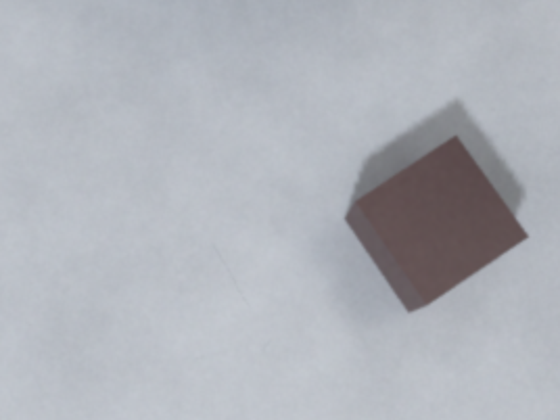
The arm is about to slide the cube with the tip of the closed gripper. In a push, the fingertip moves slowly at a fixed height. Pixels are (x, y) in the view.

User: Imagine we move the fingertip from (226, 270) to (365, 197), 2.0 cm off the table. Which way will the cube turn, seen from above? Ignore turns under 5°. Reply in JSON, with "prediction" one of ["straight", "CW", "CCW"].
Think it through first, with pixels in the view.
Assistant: In the view, it goes mostly right.
The center of mass is at (431, 227).
The push's line passes above the center of mass.
Pushing right, above the center of mass, turns it clockwise.
Answer: {"prediction": "CW"}
